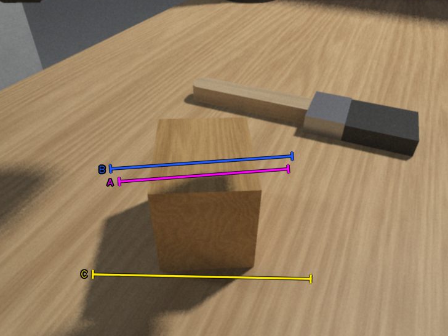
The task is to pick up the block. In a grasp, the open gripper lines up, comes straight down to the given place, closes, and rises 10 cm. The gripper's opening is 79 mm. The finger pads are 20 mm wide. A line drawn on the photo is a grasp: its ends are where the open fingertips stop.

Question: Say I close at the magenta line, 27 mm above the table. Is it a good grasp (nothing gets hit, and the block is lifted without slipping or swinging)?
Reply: Yes.
